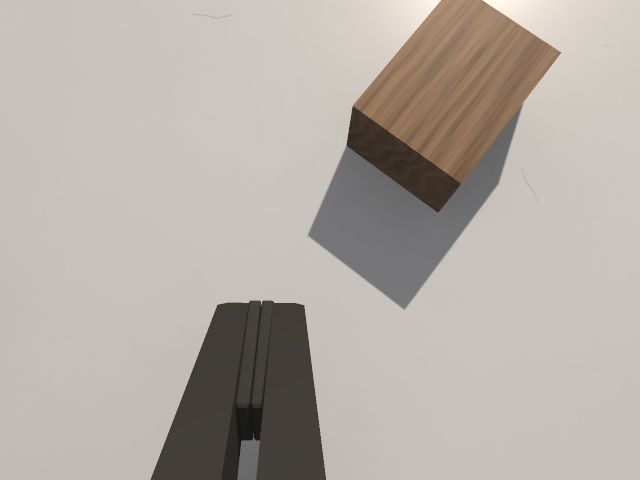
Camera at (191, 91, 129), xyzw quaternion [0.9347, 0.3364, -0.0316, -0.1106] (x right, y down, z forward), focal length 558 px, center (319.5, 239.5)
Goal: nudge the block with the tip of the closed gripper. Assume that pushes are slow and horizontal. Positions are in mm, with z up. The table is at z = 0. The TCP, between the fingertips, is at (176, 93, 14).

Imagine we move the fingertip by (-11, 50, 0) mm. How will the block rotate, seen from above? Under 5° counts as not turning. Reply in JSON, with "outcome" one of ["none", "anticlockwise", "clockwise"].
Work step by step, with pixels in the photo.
The push goes from (262, 317) to (372, 115).
In the photo, it goes mostly up.
The center of mass is at (446, 102). Projected to the push's height, it's at (449, 96).
The push's line passes left of the center of mass.
Pushing up, left of the center of mass, turns it clockwise.
Answer: {"outcome": "clockwise"}

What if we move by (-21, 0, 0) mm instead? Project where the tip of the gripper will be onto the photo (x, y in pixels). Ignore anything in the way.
(187, 254)

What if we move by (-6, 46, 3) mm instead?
(379, 132)
